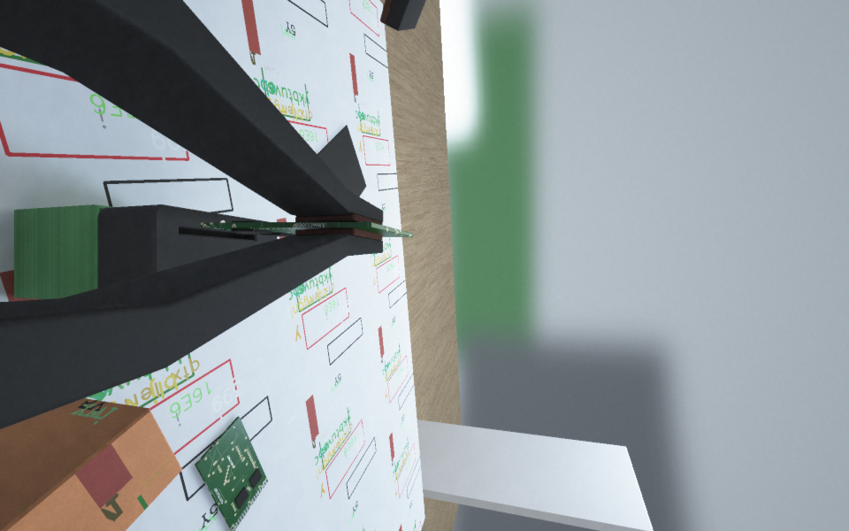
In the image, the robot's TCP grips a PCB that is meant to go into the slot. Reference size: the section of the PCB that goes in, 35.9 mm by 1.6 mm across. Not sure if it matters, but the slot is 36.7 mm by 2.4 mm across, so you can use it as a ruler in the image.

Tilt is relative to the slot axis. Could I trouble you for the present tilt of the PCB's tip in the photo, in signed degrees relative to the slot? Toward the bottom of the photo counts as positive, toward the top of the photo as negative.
-1.6°
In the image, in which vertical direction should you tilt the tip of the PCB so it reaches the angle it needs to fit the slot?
Down
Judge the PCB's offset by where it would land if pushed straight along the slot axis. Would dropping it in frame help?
Yes
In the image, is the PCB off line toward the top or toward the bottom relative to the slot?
Toward the top
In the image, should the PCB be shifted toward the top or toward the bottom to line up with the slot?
Toward the bottom
